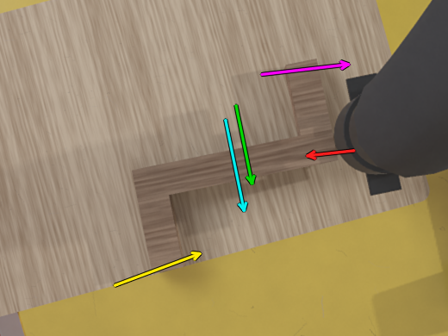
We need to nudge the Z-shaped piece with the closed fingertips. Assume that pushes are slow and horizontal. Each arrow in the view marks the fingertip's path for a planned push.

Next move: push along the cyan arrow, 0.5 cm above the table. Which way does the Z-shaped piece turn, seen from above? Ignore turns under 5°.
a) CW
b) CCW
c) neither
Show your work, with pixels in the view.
The push goes from (225, 120) to (244, 210).
In the view, it goes mostly down.
The center of mass is at (234, 165).
The push's line passes through the center of mass.
Pushing down, through the center of mass, slides it with almost no turn.
Answer: c
